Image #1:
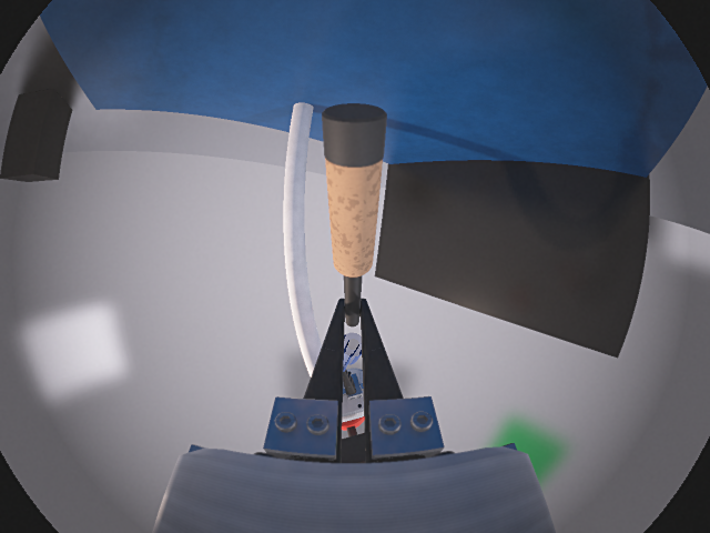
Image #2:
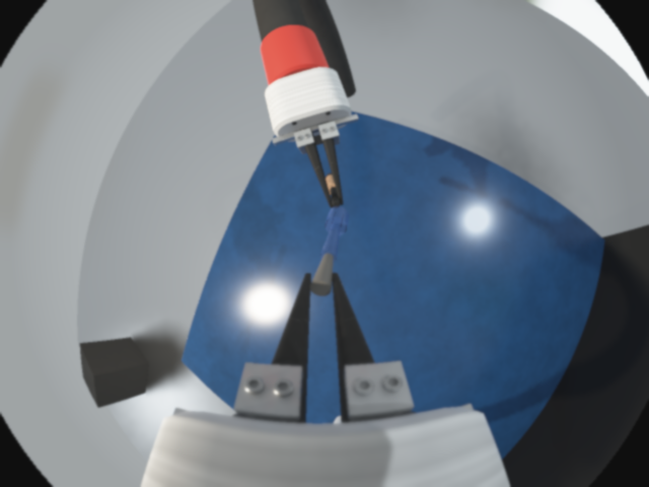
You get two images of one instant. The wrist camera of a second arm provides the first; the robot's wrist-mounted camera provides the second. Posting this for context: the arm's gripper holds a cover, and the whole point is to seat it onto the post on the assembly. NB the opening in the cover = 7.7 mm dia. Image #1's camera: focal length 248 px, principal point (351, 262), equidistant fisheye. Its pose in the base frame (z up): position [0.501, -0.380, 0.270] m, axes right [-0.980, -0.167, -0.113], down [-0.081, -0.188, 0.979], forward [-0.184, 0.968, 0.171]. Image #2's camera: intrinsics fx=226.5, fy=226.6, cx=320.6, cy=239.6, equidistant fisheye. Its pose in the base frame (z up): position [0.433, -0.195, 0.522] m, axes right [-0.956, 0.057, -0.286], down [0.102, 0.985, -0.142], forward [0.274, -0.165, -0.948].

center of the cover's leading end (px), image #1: (353, 344)
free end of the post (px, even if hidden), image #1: (352, 321)
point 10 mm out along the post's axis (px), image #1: (352, 328)
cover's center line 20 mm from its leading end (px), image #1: (347, 353)
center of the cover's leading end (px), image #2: (338, 215)
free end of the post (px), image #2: (336, 204)
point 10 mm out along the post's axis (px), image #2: (336, 208)
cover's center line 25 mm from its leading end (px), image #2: (335, 230)
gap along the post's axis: 29.8 mm
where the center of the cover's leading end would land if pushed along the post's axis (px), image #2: (336, 202)
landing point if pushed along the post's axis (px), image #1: (353, 325)
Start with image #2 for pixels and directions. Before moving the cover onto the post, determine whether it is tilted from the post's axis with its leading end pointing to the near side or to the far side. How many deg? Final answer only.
0.3 degrees to the near side
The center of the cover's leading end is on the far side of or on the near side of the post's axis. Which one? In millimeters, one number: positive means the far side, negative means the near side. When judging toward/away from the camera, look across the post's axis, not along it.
-2.3
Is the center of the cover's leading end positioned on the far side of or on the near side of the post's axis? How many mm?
2.3 mm to the near side
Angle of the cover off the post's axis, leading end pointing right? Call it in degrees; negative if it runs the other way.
10.7
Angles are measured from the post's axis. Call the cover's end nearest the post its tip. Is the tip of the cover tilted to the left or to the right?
The tip is tilted to the right.
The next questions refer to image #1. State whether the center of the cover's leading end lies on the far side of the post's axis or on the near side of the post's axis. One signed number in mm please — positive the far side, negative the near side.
-2.2
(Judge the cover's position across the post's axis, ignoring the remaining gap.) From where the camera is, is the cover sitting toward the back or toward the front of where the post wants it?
front
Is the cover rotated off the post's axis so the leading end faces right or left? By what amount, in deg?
10.7 degrees right
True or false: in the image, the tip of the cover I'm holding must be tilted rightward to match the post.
False
